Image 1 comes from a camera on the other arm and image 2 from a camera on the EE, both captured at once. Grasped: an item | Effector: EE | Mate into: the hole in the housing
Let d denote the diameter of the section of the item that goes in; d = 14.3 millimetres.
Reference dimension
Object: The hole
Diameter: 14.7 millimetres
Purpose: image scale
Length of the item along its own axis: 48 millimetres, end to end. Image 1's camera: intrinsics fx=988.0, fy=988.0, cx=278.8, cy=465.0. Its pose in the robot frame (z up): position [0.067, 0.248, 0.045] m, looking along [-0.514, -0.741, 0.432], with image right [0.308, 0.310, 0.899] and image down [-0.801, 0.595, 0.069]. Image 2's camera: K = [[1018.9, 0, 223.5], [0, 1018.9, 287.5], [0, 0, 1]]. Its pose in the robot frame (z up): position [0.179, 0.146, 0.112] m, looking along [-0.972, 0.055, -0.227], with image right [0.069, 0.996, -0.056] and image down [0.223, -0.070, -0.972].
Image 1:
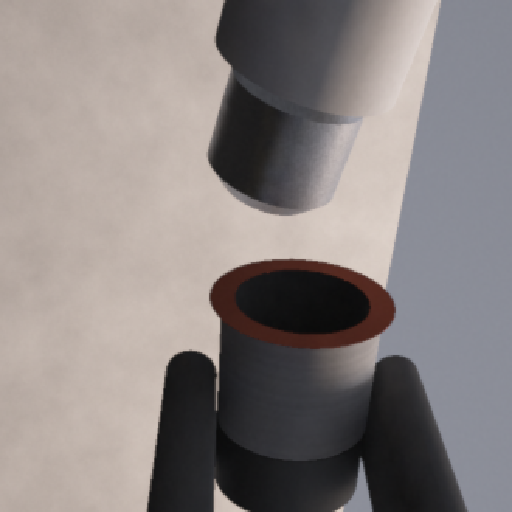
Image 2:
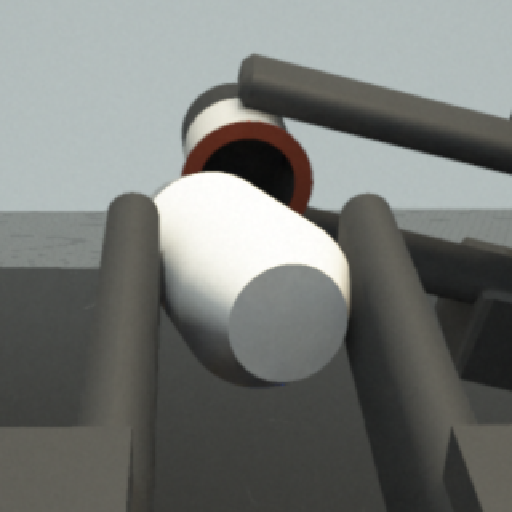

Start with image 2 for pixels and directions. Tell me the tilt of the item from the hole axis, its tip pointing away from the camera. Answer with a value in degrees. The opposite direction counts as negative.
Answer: 10
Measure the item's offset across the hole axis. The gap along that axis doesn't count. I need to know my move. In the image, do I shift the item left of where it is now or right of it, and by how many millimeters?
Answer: Right of it, 9.8 mm
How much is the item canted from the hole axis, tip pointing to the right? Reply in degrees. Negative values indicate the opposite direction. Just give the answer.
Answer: -12
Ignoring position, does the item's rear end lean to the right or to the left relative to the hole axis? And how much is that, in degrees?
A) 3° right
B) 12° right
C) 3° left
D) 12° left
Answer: B
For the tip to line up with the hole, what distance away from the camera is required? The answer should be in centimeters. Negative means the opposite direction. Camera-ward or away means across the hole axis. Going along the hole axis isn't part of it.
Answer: -0.04
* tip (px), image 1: (265, 189)
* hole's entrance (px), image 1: (302, 300)
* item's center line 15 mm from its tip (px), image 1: (310, 57)
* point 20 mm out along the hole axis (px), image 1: (320, 113)
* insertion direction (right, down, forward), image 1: [-0.07, 0.79, 0.61]
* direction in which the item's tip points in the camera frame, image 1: [-0.30, 0.69, 0.66]
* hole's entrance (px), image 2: (246, 184)
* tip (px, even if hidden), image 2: (186, 223)
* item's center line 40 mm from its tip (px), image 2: (266, 301)
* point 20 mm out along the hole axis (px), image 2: (262, 240)
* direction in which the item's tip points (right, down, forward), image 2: [-0.25, -0.27, 0.93]
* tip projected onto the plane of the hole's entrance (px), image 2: (183, 199)
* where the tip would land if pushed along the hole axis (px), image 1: (260, 262)
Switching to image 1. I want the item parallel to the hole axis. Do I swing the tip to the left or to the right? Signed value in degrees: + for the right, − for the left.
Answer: 14
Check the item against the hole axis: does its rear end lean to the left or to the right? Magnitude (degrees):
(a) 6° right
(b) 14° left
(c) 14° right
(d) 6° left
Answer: c
